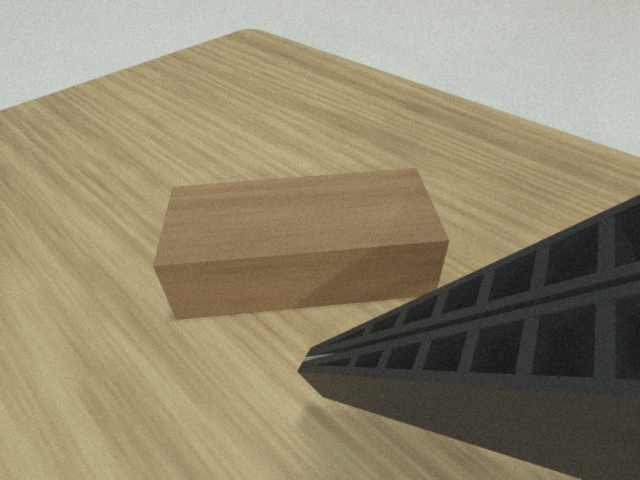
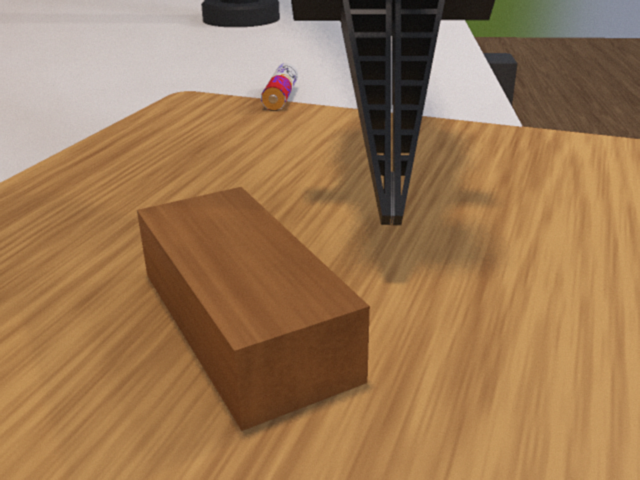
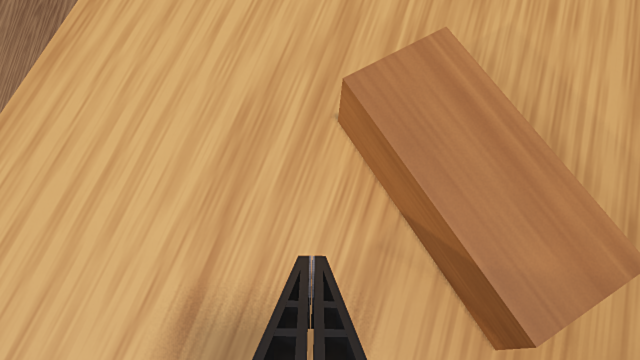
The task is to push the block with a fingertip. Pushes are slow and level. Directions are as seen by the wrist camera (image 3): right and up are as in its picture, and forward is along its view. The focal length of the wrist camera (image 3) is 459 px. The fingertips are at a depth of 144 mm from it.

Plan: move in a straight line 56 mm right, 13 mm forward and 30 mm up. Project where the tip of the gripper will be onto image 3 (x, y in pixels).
(475, 174)

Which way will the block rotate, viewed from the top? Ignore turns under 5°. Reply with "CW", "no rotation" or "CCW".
no rotation

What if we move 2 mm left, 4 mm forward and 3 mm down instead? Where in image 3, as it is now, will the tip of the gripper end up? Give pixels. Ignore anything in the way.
(305, 277)

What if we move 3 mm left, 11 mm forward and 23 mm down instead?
(302, 332)

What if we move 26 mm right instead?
(393, 270)
